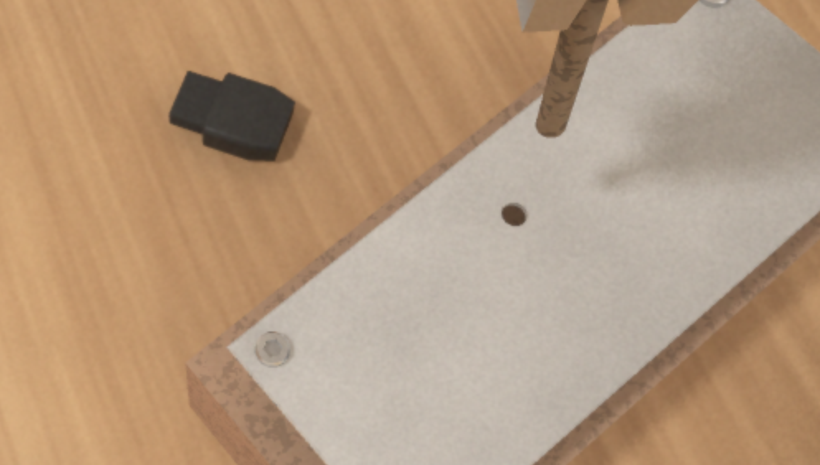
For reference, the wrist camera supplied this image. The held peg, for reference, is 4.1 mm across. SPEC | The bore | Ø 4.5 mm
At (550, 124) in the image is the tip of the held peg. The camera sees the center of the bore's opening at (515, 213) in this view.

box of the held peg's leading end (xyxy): [535, 111, 566, 137]
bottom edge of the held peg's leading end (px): (552, 137)
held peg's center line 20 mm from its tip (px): (571, 54)
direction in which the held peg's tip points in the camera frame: [0.24, 0.32, 0.92]
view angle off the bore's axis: 27°
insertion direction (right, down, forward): [0.06, 0.33, 0.94]
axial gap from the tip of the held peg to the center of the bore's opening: 36.0 mm
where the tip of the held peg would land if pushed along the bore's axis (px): (484, 216)
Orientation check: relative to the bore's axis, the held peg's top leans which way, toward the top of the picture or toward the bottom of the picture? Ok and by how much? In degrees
0°
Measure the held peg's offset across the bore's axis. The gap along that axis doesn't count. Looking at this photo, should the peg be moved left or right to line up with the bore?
It should be moved right.
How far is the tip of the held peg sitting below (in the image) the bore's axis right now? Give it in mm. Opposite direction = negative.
0.4
